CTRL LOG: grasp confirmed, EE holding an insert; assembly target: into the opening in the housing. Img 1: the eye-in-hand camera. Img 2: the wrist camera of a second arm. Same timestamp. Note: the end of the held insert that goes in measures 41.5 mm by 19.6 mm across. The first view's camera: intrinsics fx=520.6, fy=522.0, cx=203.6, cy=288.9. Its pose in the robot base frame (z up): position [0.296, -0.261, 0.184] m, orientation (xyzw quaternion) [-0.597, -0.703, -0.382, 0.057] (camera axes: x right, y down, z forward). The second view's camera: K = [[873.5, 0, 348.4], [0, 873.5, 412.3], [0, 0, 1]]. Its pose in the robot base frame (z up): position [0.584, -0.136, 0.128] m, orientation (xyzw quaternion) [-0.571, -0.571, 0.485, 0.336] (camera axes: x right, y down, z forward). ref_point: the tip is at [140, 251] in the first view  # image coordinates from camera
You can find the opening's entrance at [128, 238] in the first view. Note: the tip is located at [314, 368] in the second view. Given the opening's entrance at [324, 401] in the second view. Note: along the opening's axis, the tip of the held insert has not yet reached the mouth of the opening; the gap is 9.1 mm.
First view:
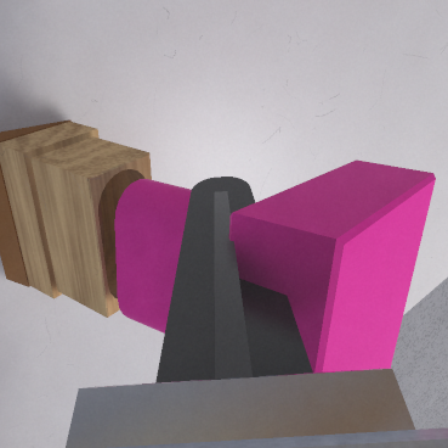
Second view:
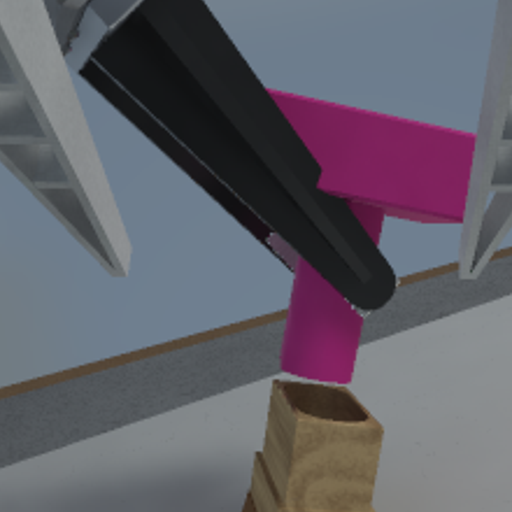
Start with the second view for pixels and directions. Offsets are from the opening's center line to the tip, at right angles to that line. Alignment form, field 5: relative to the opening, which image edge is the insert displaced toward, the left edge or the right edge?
Left edge
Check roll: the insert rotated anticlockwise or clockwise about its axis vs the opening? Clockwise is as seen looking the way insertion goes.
Clockwise
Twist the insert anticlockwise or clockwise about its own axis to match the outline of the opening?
Anticlockwise
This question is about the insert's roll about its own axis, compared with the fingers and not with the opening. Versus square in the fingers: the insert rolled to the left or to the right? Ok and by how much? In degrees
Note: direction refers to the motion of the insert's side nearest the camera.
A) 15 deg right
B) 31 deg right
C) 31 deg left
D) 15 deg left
D
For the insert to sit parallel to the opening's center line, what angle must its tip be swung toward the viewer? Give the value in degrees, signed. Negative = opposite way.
-3
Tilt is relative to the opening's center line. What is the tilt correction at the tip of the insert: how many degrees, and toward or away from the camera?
3° away from the camera
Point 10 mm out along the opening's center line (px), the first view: [153, 248]
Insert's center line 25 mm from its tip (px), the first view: [212, 276]
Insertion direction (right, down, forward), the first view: [-0.78, -0.34, 0.52]
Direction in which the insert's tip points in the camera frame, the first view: [-0.81, -0.29, 0.51]
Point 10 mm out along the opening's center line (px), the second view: [329, 367]
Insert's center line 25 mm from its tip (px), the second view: [330, 281]
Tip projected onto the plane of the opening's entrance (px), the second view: [309, 399]
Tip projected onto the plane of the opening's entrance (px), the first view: [118, 242]
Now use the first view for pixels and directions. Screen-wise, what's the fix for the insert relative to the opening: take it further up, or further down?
Take it further up on the screen.
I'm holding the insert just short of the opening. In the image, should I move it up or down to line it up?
up
